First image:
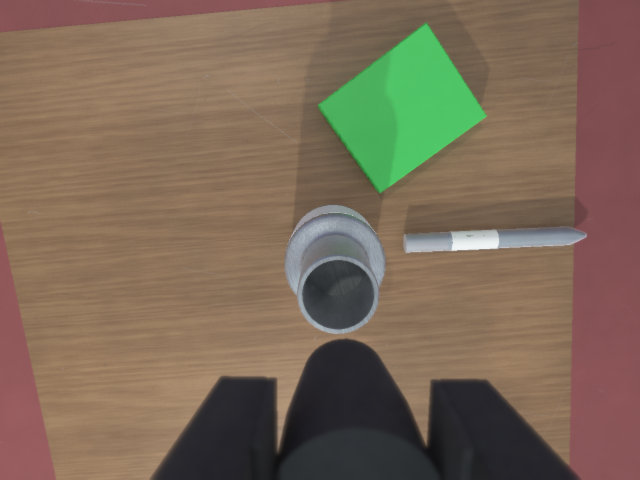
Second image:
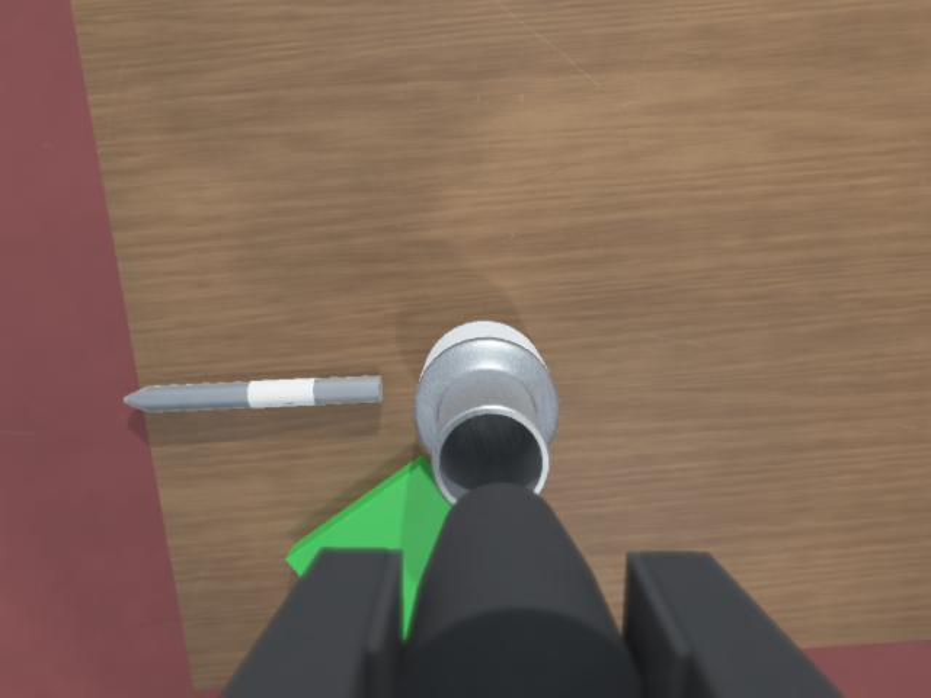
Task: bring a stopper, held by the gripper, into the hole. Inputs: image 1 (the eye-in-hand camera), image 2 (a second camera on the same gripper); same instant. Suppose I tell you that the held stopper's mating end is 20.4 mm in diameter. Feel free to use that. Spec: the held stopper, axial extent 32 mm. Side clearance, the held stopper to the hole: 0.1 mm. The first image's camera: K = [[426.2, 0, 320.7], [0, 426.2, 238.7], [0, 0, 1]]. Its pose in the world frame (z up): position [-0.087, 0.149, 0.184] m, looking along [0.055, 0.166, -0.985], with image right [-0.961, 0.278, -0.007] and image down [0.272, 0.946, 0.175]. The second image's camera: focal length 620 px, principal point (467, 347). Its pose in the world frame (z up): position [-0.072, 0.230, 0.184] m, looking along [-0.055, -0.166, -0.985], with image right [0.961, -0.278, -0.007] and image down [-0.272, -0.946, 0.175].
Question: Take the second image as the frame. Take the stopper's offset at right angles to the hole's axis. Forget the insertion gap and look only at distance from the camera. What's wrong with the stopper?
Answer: Too close to the camera.

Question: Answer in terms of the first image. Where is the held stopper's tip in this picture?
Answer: (344, 377)

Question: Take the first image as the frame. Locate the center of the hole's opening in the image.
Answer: (338, 295)

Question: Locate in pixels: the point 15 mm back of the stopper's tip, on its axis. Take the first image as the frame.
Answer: (348, 423)

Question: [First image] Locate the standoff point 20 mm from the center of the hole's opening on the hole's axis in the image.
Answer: (340, 320)

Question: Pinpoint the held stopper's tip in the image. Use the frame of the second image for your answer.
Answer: (500, 539)

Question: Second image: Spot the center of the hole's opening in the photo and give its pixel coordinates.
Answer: (490, 463)

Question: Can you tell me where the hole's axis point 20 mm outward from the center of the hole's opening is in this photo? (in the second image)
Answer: (494, 506)

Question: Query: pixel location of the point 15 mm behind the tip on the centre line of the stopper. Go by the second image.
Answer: (507, 604)

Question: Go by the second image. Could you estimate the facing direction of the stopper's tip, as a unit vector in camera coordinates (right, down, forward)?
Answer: [0.01, -0.17, 0.98]

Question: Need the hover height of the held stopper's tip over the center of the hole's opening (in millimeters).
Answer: 39.8 mm

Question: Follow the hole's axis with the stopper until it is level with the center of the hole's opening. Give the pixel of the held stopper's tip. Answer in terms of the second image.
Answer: (491, 443)

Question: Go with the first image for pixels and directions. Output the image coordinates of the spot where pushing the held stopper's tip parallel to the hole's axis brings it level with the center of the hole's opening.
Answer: (337, 309)
